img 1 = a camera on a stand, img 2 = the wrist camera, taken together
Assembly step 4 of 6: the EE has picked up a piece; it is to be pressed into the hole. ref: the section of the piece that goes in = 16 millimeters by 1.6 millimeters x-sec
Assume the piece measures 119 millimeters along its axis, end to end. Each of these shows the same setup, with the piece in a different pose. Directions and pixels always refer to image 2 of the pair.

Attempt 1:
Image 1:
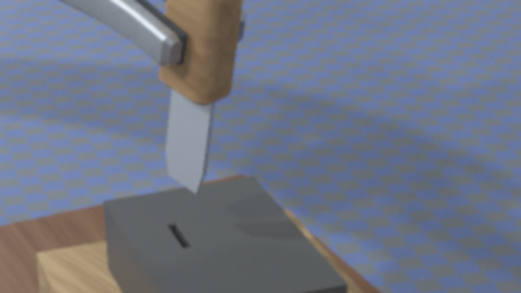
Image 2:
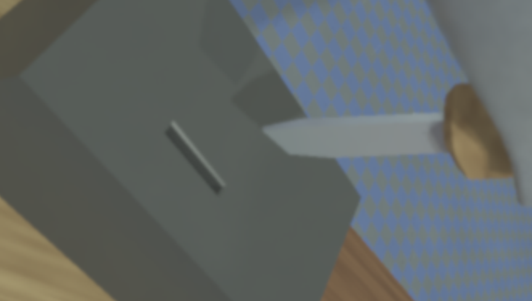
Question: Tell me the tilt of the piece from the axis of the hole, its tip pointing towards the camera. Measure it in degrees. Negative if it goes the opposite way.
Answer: 11.0
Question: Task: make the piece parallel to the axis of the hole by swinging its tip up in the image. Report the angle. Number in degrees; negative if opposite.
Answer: -8.1
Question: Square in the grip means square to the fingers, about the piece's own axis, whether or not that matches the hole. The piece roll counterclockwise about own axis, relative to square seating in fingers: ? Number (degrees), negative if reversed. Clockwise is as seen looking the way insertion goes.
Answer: 5.6
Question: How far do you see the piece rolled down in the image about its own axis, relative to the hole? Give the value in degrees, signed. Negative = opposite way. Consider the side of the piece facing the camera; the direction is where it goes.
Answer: 27.1

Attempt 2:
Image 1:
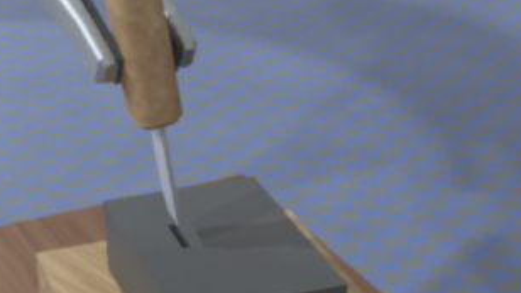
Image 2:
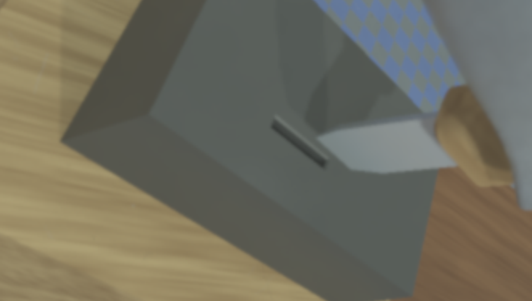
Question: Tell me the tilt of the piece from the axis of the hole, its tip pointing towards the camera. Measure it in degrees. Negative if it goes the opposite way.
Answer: -4.9
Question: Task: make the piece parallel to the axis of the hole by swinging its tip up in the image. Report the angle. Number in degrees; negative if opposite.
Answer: -5.4
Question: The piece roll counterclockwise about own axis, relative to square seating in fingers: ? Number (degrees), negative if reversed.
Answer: -11.6
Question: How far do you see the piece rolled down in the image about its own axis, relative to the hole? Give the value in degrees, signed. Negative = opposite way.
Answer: -2.4

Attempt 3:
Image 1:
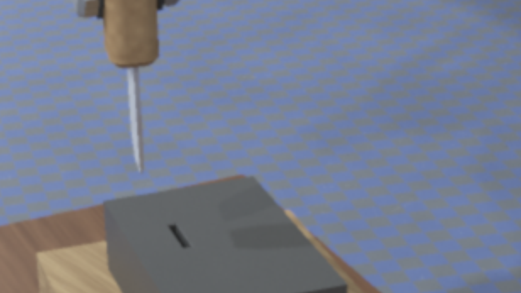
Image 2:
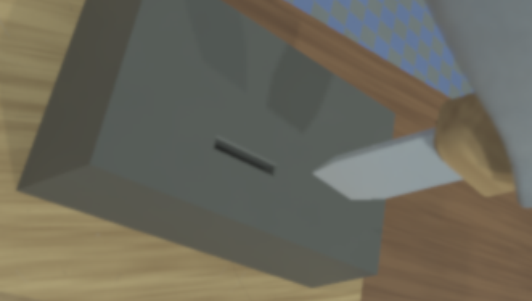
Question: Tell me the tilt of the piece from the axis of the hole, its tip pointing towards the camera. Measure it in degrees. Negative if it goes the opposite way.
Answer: 0.0
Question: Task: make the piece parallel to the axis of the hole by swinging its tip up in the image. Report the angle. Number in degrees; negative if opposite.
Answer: -0.4
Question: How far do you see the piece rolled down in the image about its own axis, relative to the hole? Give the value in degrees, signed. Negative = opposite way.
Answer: -7.8

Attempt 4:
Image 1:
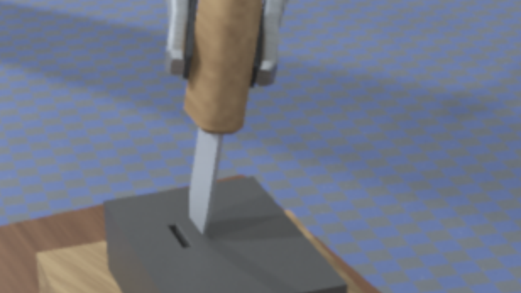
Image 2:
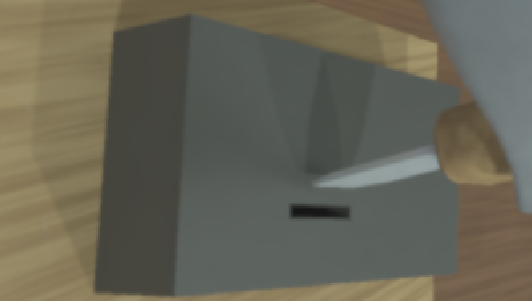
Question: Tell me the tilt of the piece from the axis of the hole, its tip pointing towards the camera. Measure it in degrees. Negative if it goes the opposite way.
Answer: 3.0
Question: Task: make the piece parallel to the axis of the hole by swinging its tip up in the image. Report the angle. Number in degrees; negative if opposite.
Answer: 9.4
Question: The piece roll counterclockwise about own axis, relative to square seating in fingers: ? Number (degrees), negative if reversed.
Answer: 19.5
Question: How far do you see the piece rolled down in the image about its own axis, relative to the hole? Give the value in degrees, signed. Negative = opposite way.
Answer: 1.6

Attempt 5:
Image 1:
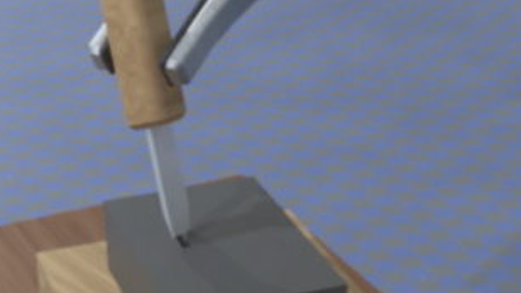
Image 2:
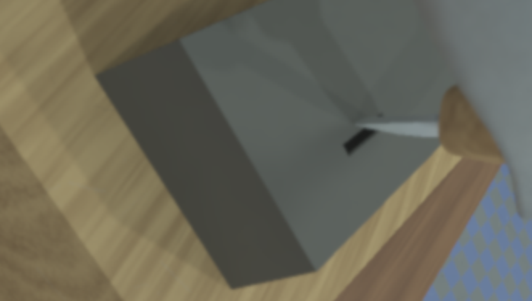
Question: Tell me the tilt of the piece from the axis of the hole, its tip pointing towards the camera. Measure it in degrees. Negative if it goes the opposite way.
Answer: -18.3
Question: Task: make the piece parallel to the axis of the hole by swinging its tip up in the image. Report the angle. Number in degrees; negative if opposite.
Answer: -8.9
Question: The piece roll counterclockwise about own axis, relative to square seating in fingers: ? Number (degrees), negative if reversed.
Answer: 11.6
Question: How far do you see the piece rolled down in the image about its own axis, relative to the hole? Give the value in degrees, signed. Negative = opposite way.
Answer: -38.0

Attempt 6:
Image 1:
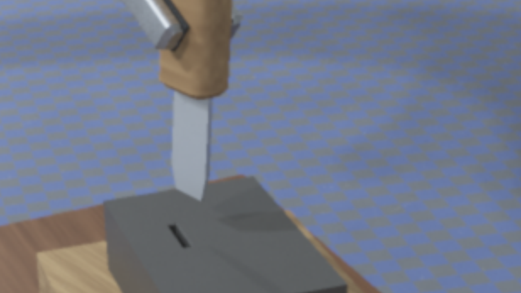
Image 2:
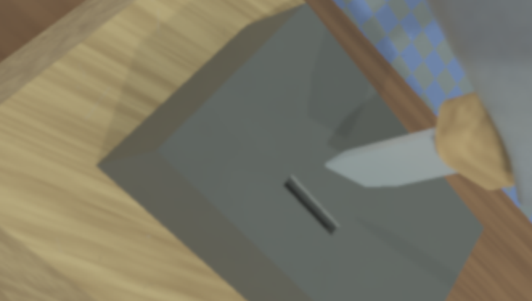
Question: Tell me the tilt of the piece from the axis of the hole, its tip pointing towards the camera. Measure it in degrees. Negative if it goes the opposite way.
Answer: 3.5
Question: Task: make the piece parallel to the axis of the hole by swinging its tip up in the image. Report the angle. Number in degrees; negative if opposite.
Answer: 2.8
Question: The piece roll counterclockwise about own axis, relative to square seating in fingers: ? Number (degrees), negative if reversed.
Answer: -1.6
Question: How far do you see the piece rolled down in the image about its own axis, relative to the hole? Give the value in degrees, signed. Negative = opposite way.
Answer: 22.6
